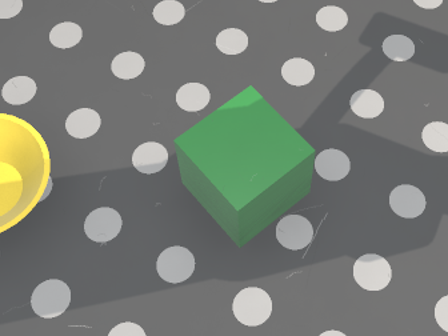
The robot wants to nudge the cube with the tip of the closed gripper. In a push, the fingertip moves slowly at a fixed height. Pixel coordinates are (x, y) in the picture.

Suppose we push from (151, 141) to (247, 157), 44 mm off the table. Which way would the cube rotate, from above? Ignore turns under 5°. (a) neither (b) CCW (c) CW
b
